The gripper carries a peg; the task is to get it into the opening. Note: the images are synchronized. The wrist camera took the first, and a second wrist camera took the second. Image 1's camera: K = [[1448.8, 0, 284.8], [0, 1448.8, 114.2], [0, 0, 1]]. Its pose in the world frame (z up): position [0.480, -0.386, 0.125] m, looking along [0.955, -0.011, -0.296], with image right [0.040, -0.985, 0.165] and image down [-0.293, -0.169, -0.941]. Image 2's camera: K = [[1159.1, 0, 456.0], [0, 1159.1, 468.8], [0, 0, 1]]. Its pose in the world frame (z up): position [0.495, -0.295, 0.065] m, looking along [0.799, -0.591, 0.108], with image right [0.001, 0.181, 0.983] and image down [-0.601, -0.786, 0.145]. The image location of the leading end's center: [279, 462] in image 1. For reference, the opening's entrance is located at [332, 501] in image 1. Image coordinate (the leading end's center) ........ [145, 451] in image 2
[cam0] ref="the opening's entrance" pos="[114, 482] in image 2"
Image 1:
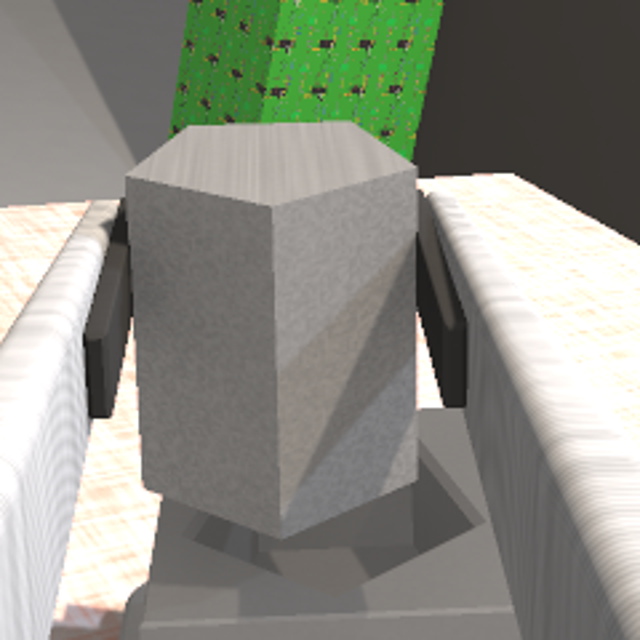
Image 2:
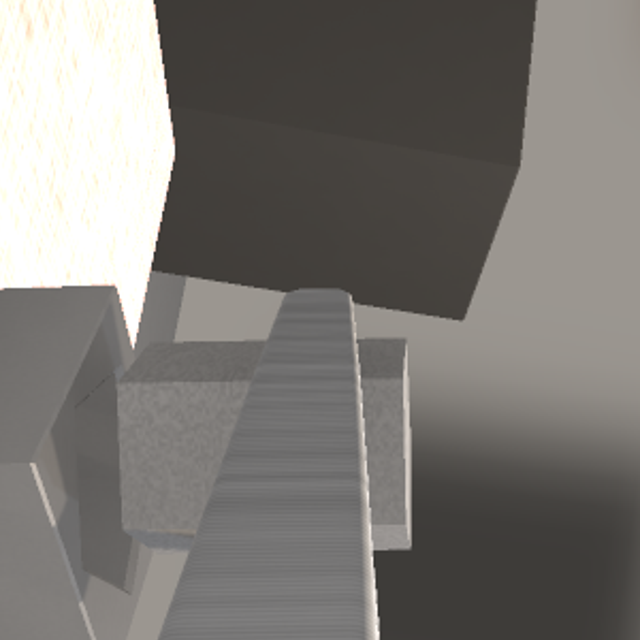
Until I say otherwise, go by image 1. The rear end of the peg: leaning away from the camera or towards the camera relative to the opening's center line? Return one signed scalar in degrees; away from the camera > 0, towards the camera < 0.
1
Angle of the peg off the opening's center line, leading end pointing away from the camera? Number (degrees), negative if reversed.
-1
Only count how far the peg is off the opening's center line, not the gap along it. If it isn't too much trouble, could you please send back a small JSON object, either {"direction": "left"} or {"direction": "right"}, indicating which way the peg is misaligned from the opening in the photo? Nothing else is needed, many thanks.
{"direction": "left"}
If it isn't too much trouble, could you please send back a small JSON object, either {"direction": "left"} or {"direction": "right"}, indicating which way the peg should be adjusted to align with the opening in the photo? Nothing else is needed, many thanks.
{"direction": "right"}
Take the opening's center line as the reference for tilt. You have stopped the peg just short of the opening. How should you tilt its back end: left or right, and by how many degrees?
Left, 2°
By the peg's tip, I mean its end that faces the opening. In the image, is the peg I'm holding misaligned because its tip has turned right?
No
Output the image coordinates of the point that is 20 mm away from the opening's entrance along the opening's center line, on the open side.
[323, 341]
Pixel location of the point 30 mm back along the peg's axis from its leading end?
[272, 208]
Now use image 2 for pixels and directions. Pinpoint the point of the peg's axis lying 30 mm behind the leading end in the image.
[365, 447]
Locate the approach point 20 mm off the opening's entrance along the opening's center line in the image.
[256, 478]
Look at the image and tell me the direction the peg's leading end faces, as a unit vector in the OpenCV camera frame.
[-1.00, 0.02, -0.01]
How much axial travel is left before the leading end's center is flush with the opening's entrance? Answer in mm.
6 mm
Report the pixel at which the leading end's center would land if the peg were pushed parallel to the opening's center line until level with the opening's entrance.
[104, 452]
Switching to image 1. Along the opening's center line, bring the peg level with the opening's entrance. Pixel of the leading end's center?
[282, 506]
